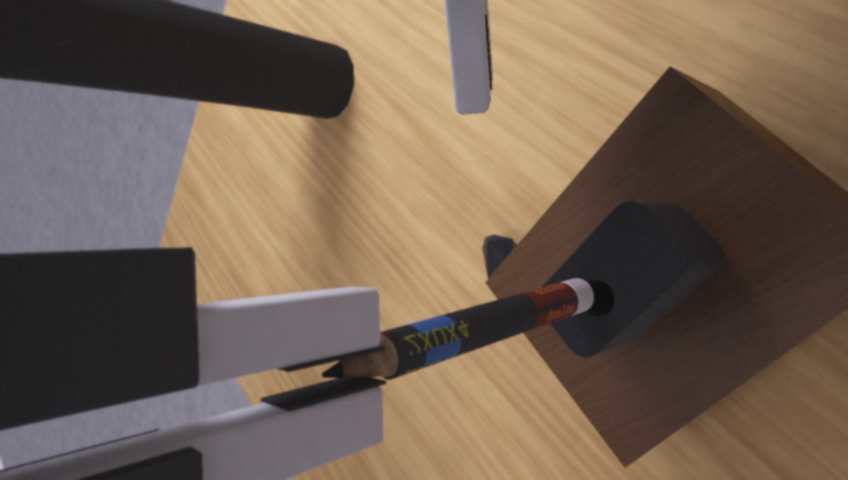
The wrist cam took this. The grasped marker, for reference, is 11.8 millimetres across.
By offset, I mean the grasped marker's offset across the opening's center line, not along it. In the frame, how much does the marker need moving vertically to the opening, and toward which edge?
2.4 mm, toward the bottom edge

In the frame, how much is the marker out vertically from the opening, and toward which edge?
2.4 mm, toward the top edge

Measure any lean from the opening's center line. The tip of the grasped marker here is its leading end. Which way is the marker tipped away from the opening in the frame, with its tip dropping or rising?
rising

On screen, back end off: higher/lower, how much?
Lower, 3°

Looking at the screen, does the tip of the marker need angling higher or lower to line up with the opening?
Lower

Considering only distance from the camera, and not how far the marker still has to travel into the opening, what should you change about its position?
Move it closer to the camera

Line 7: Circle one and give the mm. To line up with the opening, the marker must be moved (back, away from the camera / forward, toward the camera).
Forward, toward the camera, 4.3 mm

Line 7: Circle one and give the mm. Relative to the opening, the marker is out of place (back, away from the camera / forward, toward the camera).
Back, away from the camera, 4.3 mm

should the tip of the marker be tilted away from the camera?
yes

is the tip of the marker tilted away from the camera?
no

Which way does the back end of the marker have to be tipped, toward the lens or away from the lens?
Toward the lens
